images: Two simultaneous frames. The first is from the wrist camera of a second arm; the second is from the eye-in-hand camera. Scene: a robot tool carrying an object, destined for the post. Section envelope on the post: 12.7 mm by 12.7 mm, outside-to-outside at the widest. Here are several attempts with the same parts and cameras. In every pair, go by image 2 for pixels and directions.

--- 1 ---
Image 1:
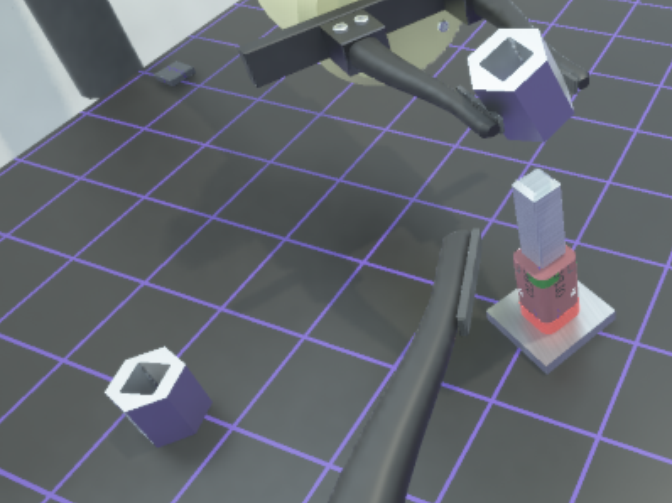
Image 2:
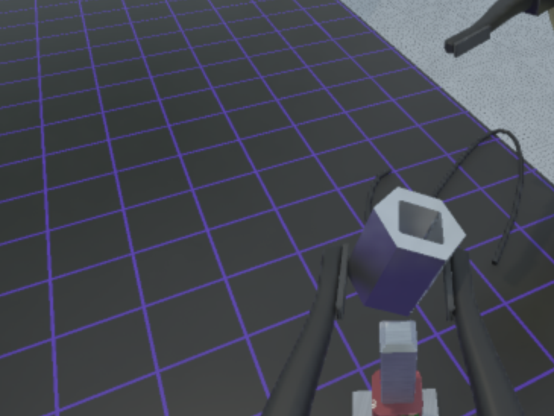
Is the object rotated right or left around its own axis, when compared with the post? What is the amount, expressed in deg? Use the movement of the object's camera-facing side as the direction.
left, 3°

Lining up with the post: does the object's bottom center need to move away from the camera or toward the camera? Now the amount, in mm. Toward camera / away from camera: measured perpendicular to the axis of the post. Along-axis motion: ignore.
0 mm

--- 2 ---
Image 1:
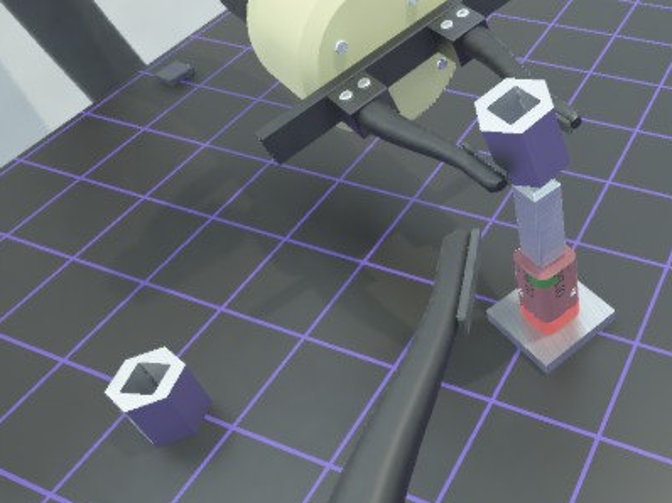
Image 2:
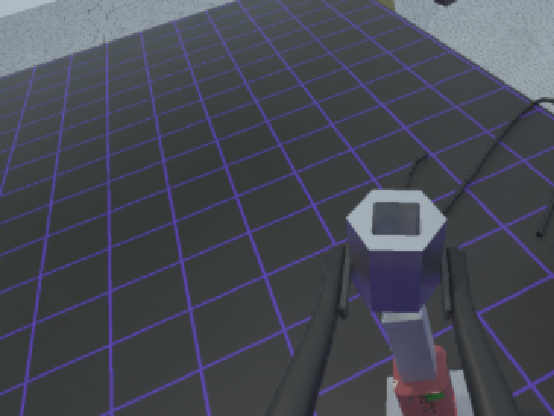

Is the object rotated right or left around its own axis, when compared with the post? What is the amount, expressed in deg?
0°

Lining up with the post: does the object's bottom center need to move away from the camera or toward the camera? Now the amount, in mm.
0 mm

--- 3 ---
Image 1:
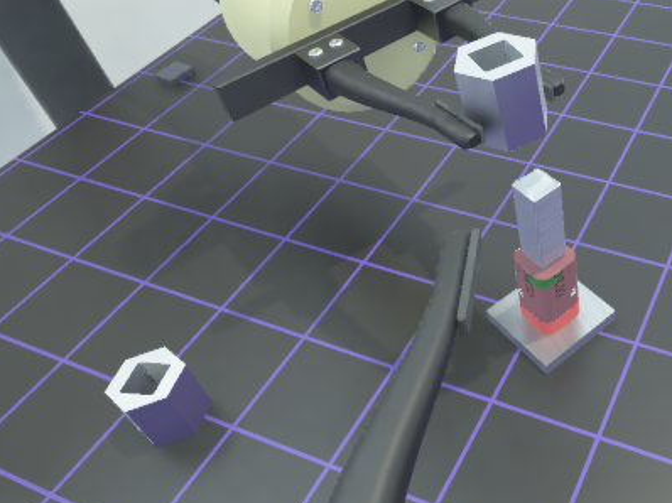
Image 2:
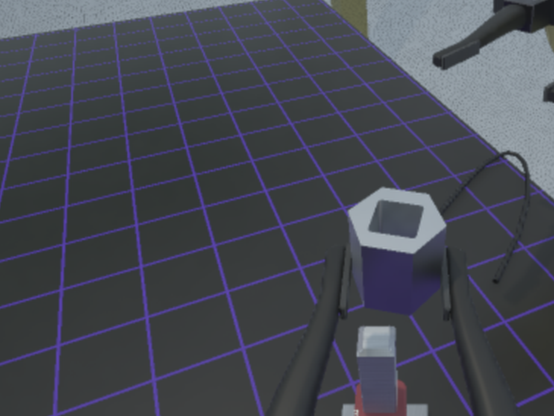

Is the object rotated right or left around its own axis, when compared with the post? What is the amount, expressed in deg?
left, 11°

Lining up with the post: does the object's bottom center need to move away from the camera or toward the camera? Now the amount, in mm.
away, 1 mm
